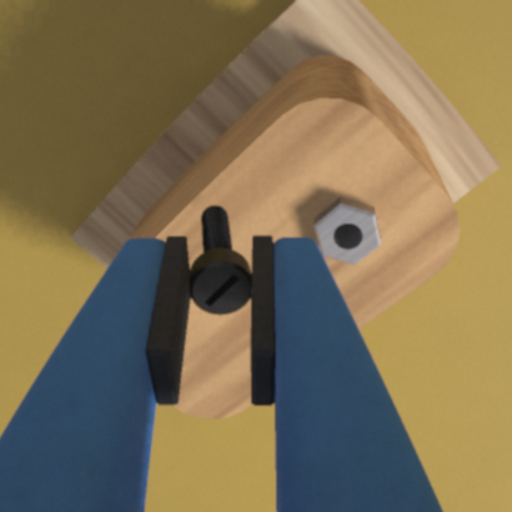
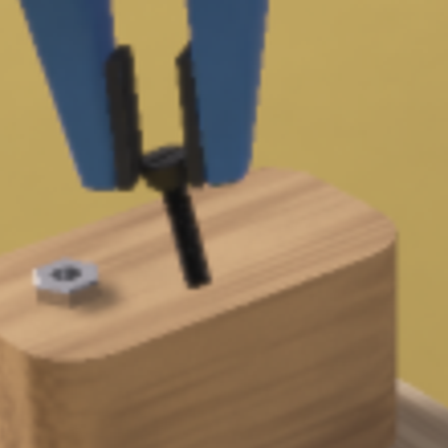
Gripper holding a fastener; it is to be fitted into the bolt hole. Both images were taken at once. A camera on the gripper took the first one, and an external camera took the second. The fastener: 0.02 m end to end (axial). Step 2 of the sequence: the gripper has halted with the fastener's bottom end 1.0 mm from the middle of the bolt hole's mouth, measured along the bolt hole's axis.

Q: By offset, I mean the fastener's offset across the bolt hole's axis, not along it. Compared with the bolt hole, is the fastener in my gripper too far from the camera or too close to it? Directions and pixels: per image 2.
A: It's too close to the camera.
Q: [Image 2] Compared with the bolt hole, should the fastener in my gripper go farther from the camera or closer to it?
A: It should go farther from the camera.
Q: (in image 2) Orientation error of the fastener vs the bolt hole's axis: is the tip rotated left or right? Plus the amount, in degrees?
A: Right, 11°
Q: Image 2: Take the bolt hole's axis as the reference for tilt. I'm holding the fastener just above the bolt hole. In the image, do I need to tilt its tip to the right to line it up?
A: No
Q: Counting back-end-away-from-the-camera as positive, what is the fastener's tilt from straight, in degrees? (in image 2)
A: 3 degrees
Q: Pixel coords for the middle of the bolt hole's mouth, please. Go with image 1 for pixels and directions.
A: [348, 236]
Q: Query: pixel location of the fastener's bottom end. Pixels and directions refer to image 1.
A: [214, 216]
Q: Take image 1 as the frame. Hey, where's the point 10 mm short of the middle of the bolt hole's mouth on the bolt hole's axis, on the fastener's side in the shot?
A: [350, 271]
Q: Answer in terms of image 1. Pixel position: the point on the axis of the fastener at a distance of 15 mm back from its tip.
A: [219, 269]
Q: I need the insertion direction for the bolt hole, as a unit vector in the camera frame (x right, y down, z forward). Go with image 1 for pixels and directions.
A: [0.09, -0.57, 0.81]
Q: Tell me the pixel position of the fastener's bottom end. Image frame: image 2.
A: [198, 282]
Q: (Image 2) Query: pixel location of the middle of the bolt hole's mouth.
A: [66, 273]
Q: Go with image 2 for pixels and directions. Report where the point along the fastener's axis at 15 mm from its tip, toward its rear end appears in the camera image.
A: [174, 187]
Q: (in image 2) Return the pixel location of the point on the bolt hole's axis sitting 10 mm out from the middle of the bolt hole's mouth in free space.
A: [62, 210]
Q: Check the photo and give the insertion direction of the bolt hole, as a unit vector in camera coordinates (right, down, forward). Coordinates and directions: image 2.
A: [0.05, 0.83, 0.55]
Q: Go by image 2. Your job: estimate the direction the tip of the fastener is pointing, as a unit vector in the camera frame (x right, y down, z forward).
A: [0.24, 0.83, 0.50]
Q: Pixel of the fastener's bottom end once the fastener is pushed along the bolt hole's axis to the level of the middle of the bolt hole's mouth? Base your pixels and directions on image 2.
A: [199, 289]
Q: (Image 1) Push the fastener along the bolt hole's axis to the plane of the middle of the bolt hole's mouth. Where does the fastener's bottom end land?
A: [215, 213]
